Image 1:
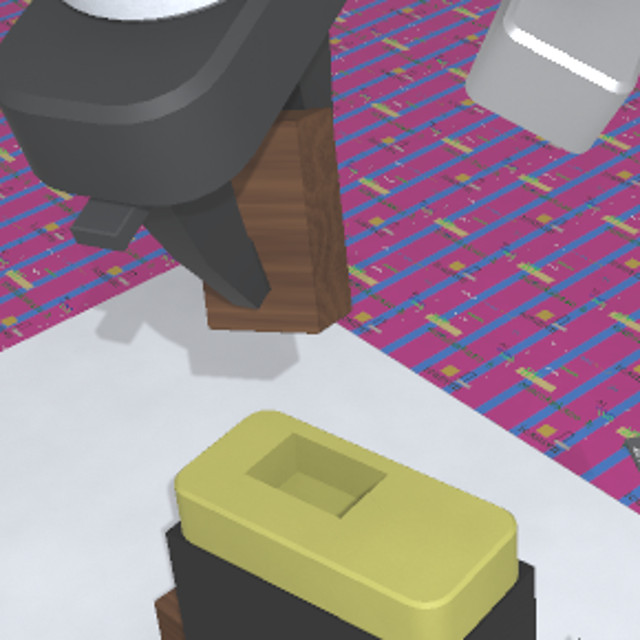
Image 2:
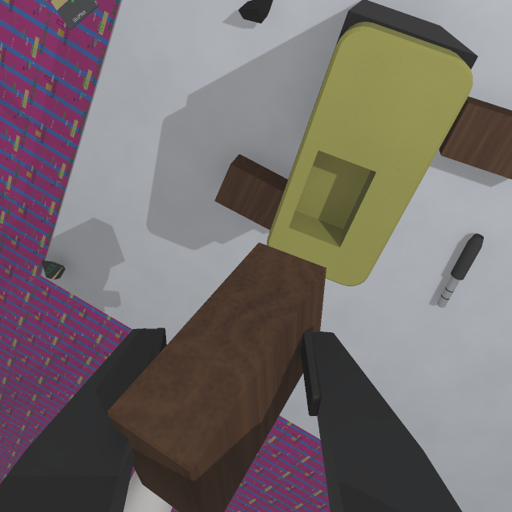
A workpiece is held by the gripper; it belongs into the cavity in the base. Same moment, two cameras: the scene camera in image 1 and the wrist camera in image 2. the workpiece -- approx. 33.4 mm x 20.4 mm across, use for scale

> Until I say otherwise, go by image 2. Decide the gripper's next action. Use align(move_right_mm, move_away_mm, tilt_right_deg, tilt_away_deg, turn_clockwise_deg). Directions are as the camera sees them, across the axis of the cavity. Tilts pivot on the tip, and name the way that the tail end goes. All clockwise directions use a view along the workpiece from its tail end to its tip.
align(3.9, -8.6, 15, -11, 14)
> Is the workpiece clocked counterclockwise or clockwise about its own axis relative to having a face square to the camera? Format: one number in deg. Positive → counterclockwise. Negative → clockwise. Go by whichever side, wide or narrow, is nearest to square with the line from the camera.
21.6
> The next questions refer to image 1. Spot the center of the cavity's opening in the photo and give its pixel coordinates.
(315, 473)
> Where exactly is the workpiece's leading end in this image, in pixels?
(281, 321)
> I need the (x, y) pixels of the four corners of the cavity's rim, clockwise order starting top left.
(243, 473), (293, 432), (388, 474), (340, 518)
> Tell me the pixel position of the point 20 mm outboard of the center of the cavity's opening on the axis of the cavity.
(309, 418)
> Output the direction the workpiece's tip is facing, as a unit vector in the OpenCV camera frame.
[0.09, 0.96, 0.28]
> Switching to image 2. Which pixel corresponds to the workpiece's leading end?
(291, 295)
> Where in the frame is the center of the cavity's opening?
(329, 201)
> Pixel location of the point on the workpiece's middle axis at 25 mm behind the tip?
(245, 360)
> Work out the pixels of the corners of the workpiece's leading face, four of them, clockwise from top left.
(261, 243), (325, 267), (318, 342), (263, 317)
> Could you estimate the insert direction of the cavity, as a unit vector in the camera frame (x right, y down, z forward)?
[0.24, -0.47, 0.85]
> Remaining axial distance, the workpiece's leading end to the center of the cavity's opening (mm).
48.0 mm
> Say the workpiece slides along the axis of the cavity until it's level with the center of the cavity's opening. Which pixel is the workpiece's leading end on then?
(314, 217)
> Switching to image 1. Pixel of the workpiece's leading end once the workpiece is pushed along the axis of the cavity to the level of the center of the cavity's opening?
(297, 457)
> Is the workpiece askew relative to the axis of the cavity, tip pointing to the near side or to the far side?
Near side
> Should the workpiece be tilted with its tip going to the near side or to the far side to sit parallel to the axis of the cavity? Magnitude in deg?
18.7° to the far side
